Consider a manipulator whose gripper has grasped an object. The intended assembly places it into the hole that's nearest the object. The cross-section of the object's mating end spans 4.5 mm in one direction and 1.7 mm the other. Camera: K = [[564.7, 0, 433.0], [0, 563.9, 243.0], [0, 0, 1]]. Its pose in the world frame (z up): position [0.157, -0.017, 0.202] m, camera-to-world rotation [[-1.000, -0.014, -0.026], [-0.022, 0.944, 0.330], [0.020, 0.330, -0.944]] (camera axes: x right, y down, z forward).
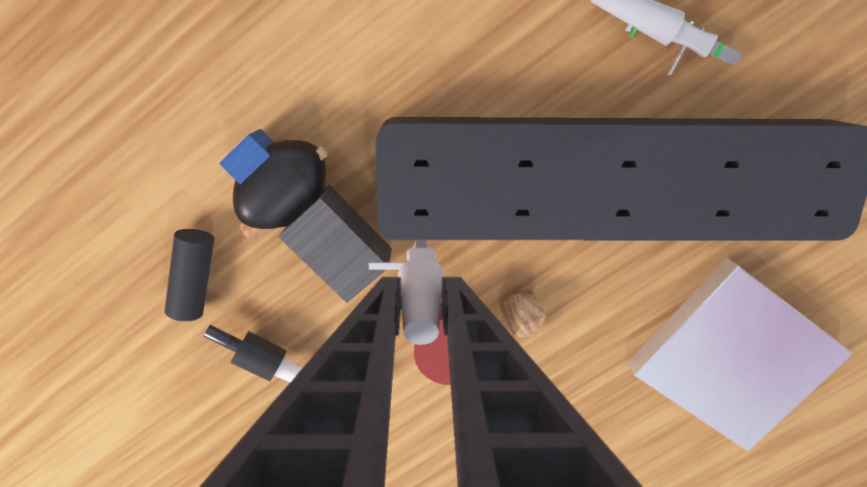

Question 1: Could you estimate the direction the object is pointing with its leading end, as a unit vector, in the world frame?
[0.00, 0.00, -1.00]
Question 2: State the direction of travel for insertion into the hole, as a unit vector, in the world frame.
[0.00, 0.00, -1.00]
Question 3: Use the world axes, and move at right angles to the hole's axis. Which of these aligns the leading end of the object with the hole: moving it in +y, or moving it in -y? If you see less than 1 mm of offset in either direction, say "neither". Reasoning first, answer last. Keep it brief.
Move right ≈ 0.0 mm, along [-1.00, -0.01, 0.00]
Move away from the camera ≈ 0.0 mm, along [-0.01, 1.00, 0.00]
y: 0.0 × -0.01 + 0.0 × 1.0 = 0.0 mm
So: neither
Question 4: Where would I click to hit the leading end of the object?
(421, 241)
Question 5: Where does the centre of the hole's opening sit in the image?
(421, 212)
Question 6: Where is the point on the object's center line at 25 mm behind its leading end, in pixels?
(421, 274)
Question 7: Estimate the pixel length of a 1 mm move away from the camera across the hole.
2.8
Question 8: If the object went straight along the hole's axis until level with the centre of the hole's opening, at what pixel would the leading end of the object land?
(421, 212)
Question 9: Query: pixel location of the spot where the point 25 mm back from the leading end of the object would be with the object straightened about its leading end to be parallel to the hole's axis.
(421, 274)
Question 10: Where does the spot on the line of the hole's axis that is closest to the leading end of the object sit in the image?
(421, 241)
